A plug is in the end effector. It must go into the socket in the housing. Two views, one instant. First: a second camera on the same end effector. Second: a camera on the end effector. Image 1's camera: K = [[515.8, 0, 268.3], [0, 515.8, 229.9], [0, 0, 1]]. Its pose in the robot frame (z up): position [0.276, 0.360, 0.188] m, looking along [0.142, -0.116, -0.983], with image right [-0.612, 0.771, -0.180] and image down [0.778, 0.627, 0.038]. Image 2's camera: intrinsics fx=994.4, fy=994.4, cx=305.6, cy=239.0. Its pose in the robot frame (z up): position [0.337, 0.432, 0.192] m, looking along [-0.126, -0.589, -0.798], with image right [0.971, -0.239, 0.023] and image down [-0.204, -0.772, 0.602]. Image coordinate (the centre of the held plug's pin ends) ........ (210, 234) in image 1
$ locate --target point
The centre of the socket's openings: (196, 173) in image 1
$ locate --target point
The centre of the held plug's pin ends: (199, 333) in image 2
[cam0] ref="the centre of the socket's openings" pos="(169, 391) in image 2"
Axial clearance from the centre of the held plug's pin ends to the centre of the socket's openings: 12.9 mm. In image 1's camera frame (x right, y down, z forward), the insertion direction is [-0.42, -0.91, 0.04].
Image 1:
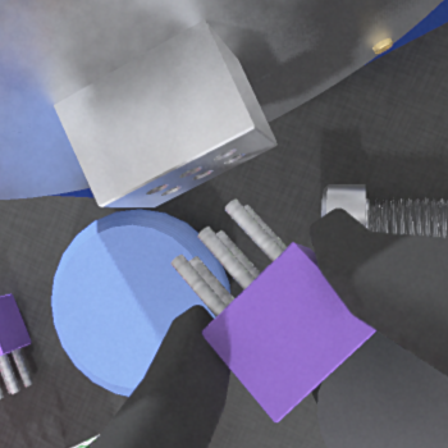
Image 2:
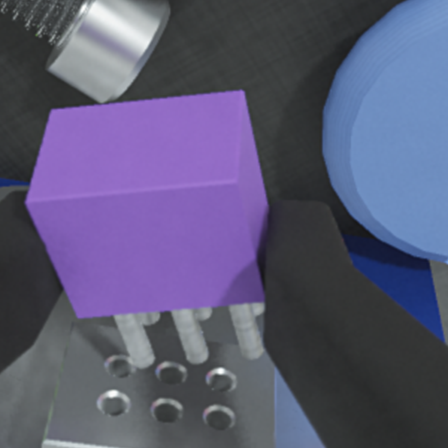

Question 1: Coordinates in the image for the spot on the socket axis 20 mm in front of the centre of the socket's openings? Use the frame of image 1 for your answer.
(236, 259)
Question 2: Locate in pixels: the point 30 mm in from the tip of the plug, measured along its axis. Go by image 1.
(307, 342)
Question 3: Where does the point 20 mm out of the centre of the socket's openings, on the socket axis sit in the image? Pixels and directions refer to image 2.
(188, 294)
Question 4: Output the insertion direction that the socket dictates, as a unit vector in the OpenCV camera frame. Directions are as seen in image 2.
[-0.21, 0.78, 0.58]
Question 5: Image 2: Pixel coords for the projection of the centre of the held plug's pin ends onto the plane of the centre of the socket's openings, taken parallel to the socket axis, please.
(187, 393)
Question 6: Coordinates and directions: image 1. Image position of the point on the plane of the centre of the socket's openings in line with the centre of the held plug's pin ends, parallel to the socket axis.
(185, 179)
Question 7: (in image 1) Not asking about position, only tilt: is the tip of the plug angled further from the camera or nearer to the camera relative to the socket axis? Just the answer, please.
further
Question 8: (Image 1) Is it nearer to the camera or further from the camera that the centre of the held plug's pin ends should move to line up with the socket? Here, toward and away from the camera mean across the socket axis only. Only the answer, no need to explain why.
nearer
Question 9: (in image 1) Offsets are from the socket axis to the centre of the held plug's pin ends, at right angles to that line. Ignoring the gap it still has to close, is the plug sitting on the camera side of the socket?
No
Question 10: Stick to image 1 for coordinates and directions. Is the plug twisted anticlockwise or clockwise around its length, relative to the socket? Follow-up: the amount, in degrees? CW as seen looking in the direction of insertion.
clockwise, 0.7°
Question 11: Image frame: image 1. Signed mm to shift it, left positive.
-2.6 mm
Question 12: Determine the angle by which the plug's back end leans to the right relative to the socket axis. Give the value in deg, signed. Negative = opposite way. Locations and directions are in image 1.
16.3
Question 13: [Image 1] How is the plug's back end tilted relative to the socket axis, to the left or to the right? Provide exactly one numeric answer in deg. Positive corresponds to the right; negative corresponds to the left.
16.3
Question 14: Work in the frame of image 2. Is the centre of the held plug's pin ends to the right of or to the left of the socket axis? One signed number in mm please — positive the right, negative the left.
2.7
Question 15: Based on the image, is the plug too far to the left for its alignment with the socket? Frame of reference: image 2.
No
